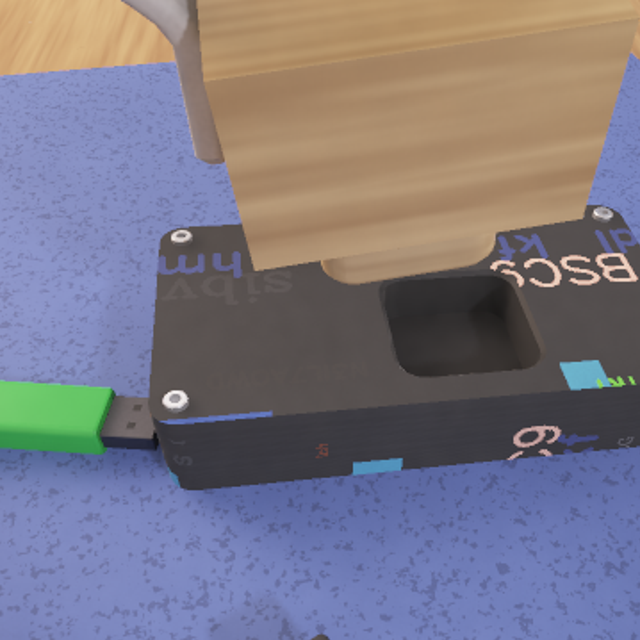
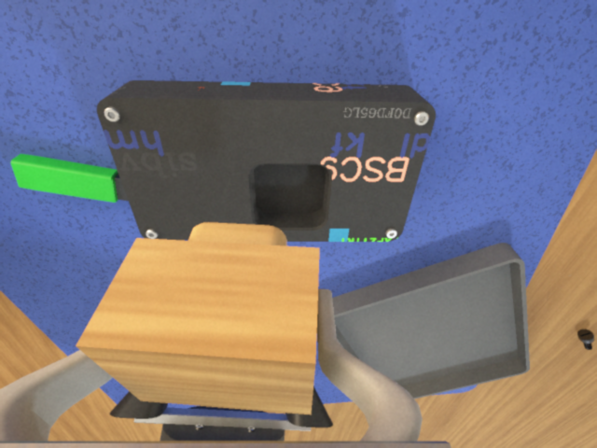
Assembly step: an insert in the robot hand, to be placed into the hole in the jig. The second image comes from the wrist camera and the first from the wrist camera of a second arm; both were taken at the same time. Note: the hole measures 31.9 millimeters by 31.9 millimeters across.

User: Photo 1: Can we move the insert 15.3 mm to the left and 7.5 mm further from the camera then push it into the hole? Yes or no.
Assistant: No. That move goes the wrong way. Swing the insert's tail end 3° to the right and 10° further from the camera, pivoting on its leading end. Move the insert 15.3 mm to the right and 7.5 mm further from the camera. Then slide it straight in.
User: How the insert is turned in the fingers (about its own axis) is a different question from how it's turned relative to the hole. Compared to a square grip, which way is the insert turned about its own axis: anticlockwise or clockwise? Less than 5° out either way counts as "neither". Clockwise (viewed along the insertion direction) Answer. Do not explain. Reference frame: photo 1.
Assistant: neither
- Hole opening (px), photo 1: (459, 319)
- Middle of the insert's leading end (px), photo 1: (397, 216)
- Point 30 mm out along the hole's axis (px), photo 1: (480, 202)
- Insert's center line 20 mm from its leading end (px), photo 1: (395, 122)
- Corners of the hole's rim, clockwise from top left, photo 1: (379, 278), (508, 270), (548, 364), (402, 376)
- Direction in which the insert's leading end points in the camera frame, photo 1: [0.04, 0.50, 0.86]
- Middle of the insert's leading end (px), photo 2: (243, 253)
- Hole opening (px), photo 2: (290, 199)
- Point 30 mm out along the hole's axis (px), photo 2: (291, 246)
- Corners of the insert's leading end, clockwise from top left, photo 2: (192, 221), (284, 226), (286, 279), (211, 274)
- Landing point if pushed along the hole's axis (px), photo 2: (250, 205)
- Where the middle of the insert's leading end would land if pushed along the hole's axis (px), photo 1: (388, 333)
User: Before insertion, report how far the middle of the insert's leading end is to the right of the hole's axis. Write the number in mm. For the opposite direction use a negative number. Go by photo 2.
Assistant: -16.5
